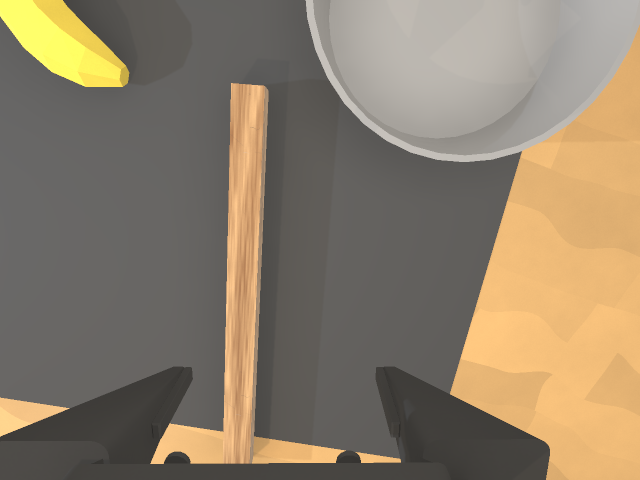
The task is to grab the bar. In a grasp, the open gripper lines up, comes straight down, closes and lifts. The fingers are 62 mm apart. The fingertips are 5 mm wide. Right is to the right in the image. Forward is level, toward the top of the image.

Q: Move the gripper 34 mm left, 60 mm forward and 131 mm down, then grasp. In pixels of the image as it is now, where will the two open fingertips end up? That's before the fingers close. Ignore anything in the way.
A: (195, 171) and (293, 172)

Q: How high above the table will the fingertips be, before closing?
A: 11 mm

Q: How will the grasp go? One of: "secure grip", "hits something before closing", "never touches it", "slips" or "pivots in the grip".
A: secure grip
